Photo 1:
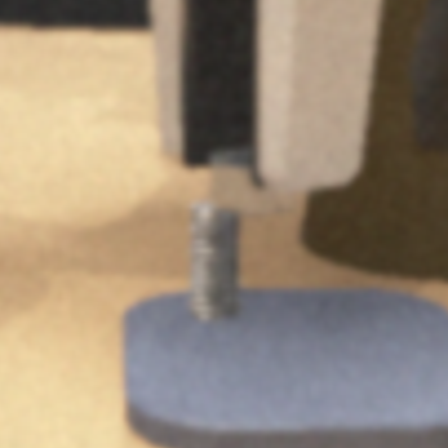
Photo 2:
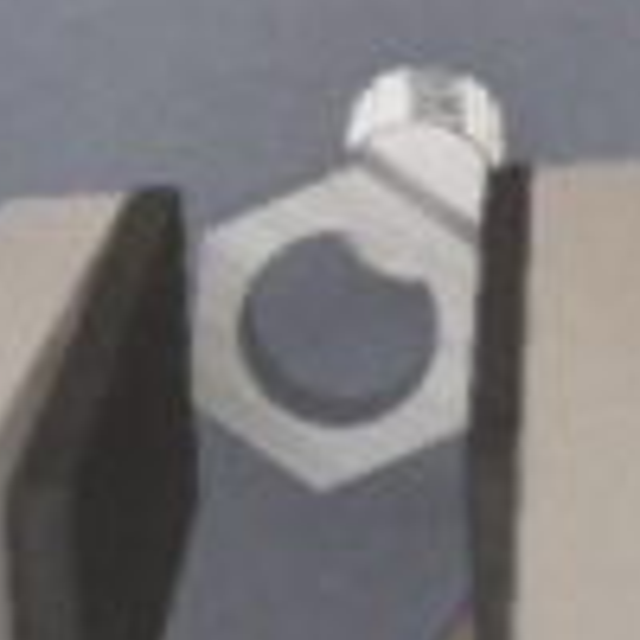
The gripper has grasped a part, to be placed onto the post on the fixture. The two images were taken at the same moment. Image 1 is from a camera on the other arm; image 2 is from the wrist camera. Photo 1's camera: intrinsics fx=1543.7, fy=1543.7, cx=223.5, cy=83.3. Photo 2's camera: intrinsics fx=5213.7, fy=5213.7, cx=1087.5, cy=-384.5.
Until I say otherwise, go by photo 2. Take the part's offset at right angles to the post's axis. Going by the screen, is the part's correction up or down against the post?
The correction is up on the screen.
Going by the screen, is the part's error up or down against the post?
The error is down on the screen.
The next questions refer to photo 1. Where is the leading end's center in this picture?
(251, 203)
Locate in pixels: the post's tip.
(216, 206)
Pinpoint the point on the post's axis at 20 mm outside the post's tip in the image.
(218, 31)
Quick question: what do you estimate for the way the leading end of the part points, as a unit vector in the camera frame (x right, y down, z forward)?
[-0.04, 0.98, 0.18]
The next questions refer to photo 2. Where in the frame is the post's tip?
(417, 201)
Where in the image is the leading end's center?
(349, 300)
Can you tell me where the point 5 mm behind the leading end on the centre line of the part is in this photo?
(338, 328)
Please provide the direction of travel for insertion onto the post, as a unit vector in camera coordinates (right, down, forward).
[-0.10, -0.06, 0.99]
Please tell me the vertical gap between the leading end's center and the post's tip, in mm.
0 mm
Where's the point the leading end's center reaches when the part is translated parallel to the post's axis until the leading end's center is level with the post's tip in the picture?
(350, 298)
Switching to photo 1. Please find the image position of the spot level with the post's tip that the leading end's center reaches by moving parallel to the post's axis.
(251, 206)
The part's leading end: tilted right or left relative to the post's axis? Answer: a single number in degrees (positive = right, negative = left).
-1
